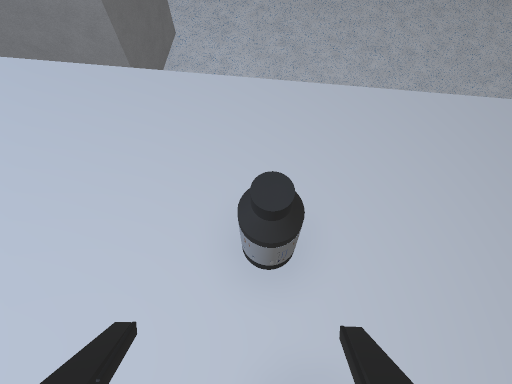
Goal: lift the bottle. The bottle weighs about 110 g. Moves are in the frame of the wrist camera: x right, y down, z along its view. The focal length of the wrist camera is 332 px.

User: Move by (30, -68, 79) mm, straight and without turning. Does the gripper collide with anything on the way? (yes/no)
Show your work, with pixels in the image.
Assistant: Path of the gripper's tip: (237, 329) to (287, 183)
Height above the table: 124 mm to 85 mm
Nothing is in the way.
Answer: no
